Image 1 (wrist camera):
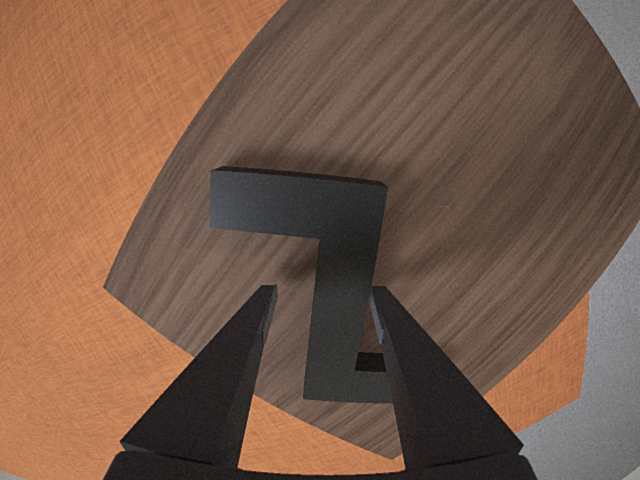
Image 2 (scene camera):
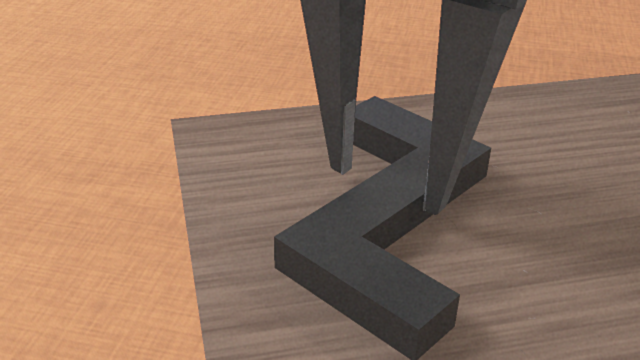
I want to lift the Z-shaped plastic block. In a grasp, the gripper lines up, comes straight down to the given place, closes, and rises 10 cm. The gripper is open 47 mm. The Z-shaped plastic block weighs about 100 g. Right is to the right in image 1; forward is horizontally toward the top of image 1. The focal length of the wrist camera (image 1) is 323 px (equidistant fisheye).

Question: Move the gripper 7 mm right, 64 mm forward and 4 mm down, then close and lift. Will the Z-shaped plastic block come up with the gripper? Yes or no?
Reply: No

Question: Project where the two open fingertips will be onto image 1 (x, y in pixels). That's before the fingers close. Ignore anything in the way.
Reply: (288, 162) and (388, 163)
